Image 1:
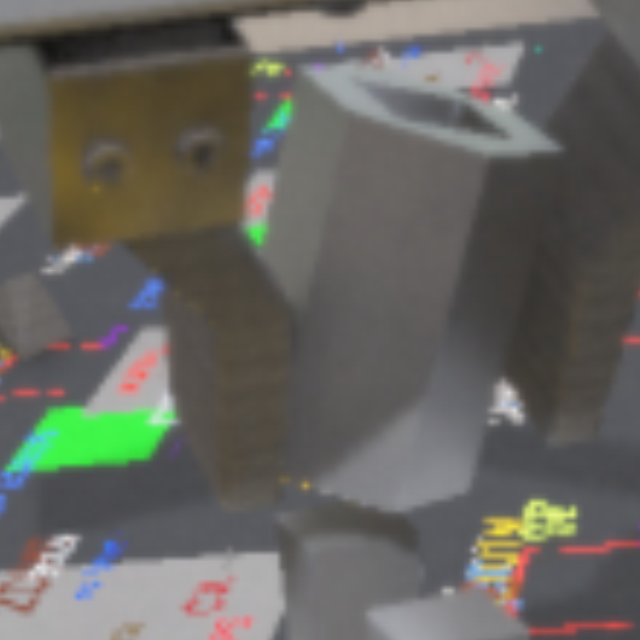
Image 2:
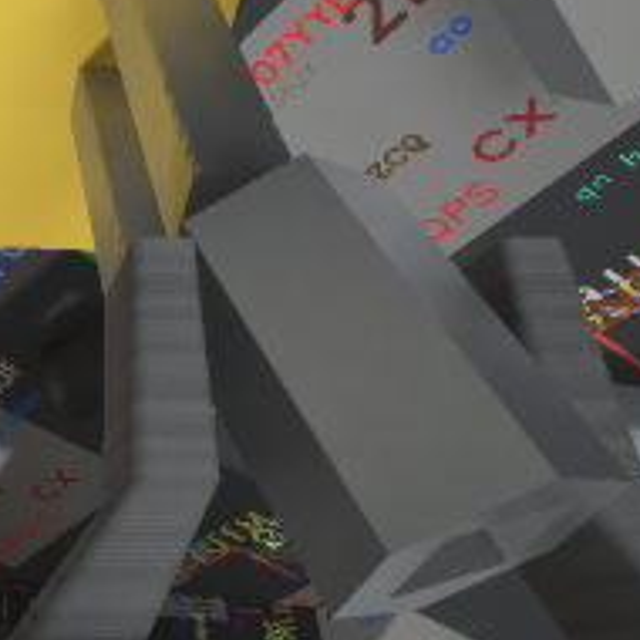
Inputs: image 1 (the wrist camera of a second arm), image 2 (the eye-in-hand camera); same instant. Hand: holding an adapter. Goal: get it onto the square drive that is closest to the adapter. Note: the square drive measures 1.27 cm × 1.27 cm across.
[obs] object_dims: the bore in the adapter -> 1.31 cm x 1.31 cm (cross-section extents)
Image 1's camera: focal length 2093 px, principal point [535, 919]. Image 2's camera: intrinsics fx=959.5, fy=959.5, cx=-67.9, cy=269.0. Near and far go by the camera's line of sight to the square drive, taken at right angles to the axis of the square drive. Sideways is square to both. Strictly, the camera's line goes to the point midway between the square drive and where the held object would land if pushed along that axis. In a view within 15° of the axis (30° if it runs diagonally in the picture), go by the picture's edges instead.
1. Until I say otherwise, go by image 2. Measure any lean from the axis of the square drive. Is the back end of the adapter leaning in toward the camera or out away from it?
away

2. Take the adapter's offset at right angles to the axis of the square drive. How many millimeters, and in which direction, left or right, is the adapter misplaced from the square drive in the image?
2 mm, right

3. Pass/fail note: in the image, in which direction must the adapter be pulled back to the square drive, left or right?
Left

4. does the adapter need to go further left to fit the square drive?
yes

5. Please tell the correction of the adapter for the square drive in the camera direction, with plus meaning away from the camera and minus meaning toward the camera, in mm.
+1 mm

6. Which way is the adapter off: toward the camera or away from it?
Toward the camera, 1 mm.

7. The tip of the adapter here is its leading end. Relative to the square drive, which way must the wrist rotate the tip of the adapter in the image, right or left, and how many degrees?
Right, 11 degrees

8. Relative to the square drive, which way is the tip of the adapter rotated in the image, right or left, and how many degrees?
Left, 11 degrees

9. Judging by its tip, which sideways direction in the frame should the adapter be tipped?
Right

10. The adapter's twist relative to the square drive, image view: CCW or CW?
CCW
